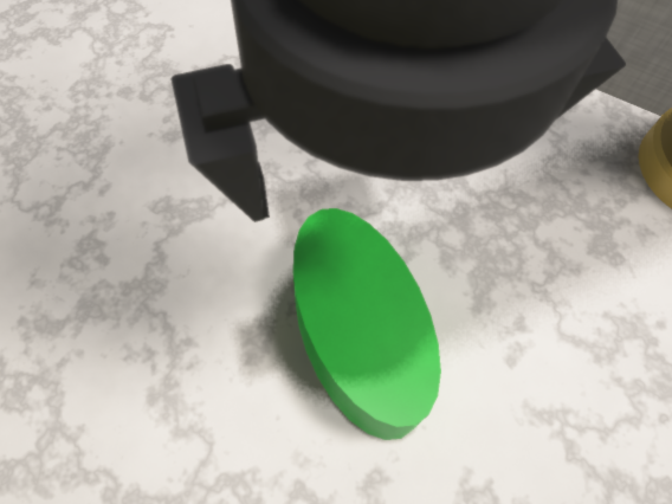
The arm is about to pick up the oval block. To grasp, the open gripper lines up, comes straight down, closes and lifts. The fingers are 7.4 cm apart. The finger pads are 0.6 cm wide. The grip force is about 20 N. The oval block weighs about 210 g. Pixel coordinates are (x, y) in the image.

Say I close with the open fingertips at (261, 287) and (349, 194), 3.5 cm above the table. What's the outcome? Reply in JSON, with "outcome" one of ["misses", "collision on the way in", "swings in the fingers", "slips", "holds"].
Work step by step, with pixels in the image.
Way in: clear.
The fingers overlap it by 0.8 cm from their tips.
They meet a corner or a slope.
That's too steep for friction to hold.
Answer: {"outcome": "slips"}
